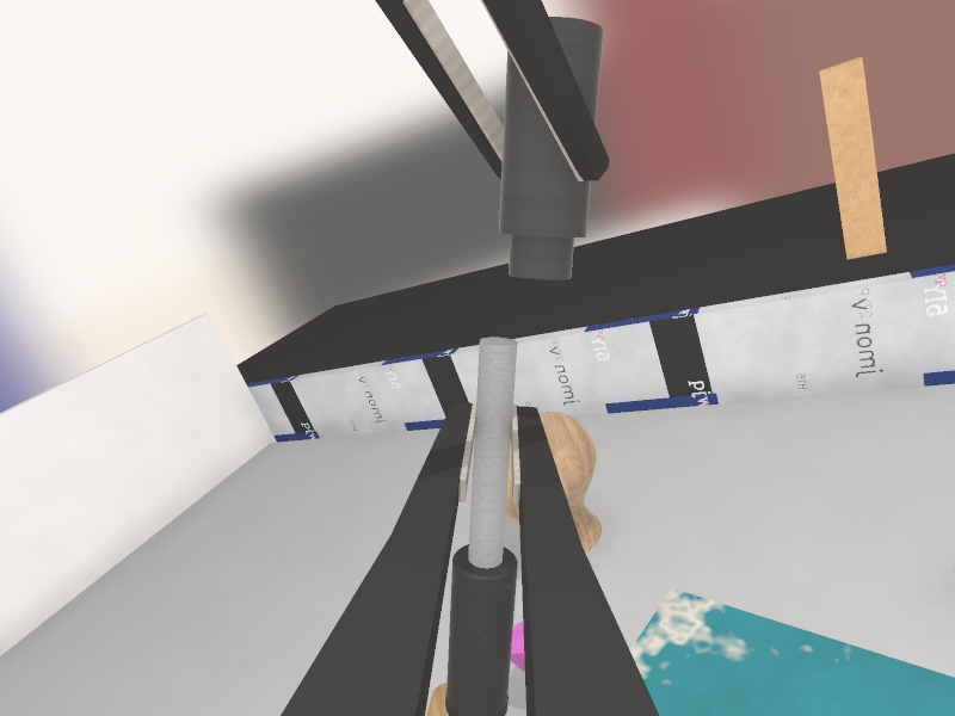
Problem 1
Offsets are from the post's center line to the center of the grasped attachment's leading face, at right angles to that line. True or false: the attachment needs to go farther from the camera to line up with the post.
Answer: False

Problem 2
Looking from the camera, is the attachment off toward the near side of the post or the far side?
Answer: Far side

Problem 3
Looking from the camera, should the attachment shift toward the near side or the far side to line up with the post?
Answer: Near side

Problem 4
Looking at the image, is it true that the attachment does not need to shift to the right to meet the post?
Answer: Yes

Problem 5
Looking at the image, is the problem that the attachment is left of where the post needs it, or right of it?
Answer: It's right of it.

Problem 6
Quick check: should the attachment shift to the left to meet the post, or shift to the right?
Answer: It should shift to the left.
